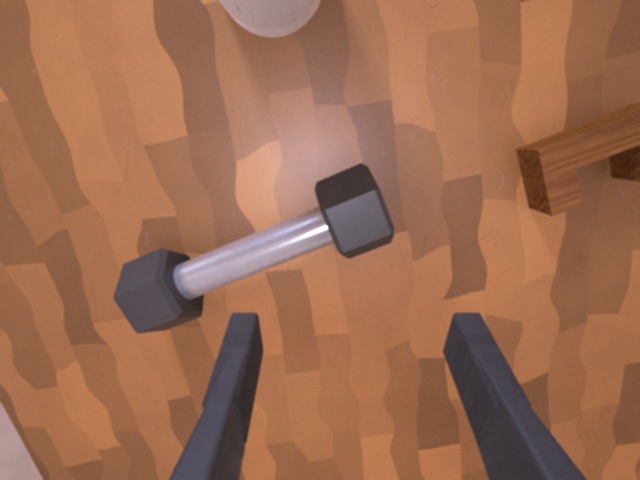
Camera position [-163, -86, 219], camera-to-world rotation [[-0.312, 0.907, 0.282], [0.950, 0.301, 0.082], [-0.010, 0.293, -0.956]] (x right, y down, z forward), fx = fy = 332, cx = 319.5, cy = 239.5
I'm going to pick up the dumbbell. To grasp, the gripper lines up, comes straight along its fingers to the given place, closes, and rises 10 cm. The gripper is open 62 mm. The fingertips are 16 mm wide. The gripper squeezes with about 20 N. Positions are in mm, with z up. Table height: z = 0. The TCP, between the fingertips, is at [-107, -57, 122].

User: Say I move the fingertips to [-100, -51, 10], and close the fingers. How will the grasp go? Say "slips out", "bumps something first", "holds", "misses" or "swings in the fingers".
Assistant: bumps something first

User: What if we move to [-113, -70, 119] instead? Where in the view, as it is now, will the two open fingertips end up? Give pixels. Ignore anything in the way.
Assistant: [228, 302] and [414, 302]

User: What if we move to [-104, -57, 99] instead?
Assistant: [269, 306] and [424, 306]

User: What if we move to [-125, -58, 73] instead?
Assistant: [288, 240] and [423, 240]

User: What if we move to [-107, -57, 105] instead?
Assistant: [269, 308] and [431, 308]

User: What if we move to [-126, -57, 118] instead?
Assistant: [278, 278] and [467, 278]

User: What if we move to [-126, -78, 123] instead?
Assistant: [209, 265] and [410, 264]

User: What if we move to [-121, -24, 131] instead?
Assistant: [373, 341] and [579, 342]

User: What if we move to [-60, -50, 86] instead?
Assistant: [263, 374] and [392, 374]
